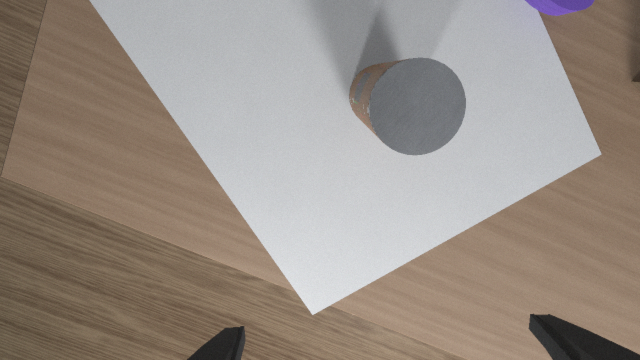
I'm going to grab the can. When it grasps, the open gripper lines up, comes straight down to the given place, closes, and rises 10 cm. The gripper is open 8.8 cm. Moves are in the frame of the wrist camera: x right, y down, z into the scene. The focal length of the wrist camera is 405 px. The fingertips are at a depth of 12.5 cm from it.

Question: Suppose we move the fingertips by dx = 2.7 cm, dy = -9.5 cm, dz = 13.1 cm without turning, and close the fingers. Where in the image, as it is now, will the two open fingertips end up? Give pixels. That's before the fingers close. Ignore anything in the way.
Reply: (326, 104) and (465, 99)

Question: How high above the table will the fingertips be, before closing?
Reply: 9.8 cm

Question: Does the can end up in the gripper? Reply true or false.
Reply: true
